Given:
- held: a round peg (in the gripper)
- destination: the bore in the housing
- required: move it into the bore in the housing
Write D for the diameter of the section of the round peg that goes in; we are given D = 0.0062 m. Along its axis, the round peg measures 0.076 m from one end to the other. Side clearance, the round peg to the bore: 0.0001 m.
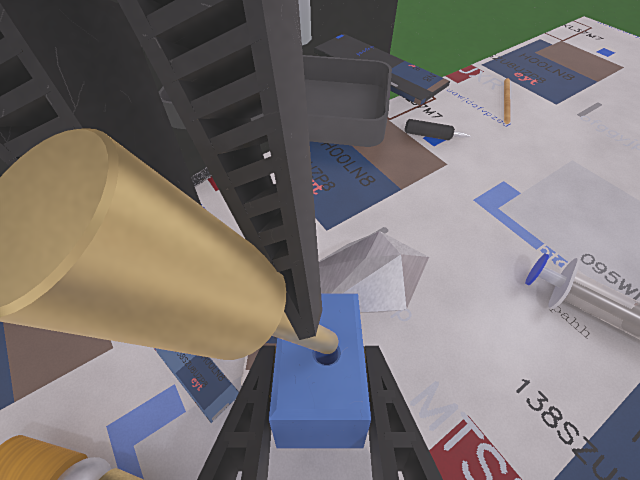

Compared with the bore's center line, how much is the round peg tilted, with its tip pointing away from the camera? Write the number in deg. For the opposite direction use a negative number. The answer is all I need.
23.1

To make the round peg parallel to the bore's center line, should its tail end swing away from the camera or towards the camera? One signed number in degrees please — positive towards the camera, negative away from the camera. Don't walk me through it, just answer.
-23.1

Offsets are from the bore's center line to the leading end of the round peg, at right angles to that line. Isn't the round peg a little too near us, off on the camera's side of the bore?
No

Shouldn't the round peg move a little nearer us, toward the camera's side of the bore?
Yes

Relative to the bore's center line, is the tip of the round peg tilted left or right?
Right

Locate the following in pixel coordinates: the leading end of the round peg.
(327, 342)

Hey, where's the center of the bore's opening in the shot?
(326, 352)

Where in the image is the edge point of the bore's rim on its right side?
(338, 352)

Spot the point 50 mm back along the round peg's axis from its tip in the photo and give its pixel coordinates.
(215, 292)

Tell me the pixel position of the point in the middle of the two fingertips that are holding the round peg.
(271, 333)

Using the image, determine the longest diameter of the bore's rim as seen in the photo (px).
24 px

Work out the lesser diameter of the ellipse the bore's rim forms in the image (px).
22 px

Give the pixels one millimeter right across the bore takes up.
3.7

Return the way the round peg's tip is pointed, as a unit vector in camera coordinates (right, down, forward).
[0.35, 0.40, 0.85]

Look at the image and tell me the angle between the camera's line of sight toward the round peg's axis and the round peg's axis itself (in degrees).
20.8 deg

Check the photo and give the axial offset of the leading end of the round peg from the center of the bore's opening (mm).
1.7 mm

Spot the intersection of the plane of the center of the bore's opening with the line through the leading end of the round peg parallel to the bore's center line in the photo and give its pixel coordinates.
(327, 345)

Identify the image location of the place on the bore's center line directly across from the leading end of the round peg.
(326, 349)

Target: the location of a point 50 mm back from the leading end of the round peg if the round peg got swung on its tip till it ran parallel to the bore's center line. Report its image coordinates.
(331, 186)

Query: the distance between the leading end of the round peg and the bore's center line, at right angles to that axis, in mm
2.1 mm
